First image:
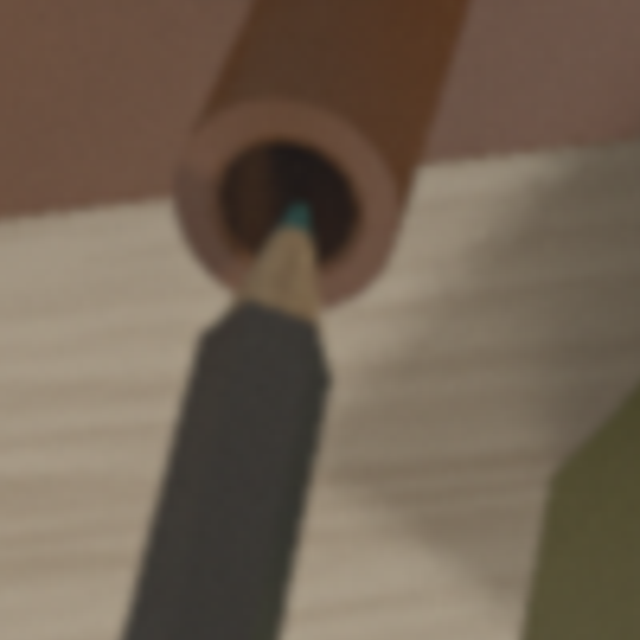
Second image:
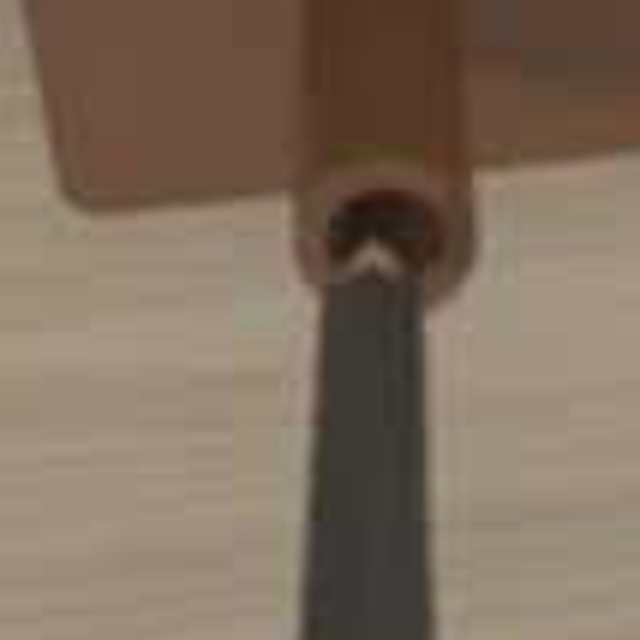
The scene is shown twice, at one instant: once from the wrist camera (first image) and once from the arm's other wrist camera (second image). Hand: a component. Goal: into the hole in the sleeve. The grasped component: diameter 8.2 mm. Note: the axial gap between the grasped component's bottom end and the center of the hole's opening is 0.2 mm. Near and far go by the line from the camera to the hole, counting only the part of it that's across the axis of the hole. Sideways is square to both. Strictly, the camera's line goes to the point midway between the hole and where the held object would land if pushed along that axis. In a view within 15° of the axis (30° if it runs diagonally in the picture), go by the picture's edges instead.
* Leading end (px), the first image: [299, 210]
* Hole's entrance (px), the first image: [286, 209]
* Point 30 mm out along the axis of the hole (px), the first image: [197, 439]
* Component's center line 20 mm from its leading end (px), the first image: [255, 403]
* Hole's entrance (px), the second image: [385, 243]
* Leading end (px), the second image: [374, 244]
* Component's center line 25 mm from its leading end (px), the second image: [372, 369]
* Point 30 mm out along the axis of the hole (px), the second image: [389, 458]
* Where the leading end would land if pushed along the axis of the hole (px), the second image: [374, 242]
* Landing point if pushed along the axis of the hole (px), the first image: [300, 209]
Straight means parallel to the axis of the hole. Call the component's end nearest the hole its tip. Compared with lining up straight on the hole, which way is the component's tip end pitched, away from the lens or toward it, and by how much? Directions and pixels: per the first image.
Toward the lens, 7.6°
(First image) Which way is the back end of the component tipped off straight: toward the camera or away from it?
The back end is tipped away from the camera.
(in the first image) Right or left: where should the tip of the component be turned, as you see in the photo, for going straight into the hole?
right
